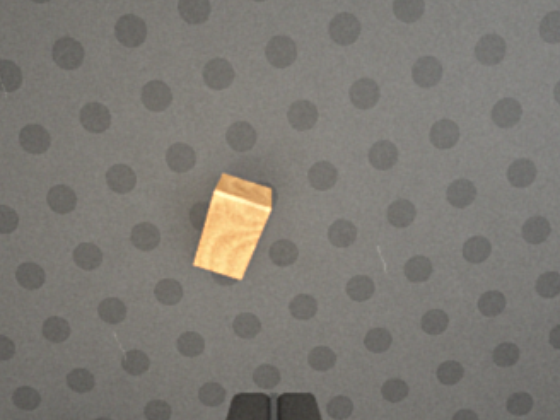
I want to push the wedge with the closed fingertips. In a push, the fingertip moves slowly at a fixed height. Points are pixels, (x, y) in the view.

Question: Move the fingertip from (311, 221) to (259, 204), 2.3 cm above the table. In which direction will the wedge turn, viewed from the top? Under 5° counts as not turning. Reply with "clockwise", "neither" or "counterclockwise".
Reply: counterclockwise
